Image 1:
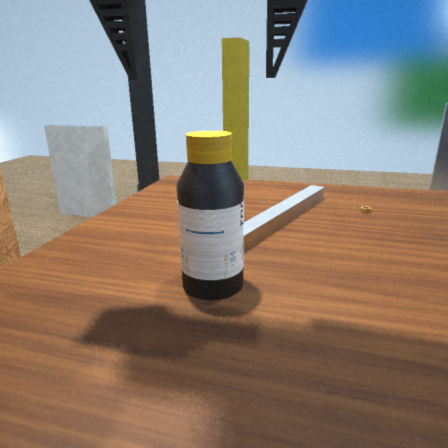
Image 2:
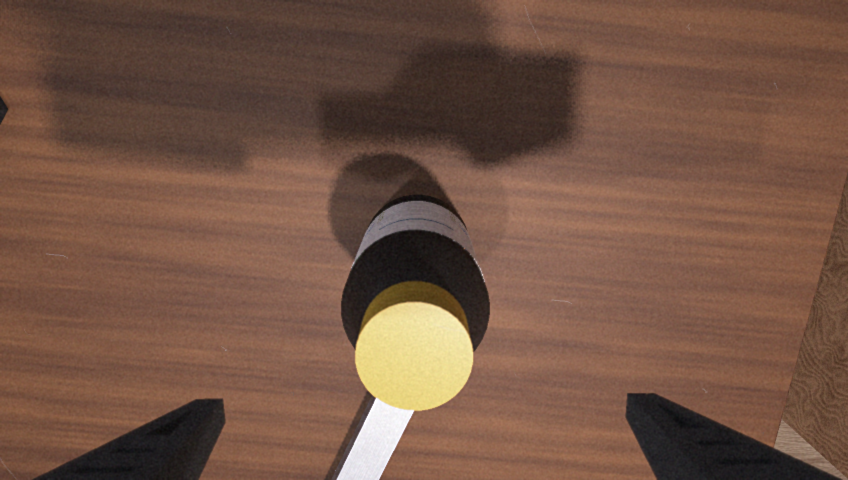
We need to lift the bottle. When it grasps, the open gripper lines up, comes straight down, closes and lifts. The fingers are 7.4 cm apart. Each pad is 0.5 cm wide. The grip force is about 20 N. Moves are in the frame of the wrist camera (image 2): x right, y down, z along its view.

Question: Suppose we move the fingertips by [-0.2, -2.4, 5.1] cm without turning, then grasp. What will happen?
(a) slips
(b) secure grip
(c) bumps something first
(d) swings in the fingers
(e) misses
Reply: a

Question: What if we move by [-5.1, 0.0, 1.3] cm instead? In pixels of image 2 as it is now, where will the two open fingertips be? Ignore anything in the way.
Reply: [1, 391] and [359, 387]

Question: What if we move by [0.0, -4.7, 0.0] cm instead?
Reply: [224, 153] and [626, 148]

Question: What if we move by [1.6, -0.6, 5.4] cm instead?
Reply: [350, 332] and [617, 329]

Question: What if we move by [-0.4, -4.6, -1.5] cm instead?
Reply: [170, 150] and [635, 144]
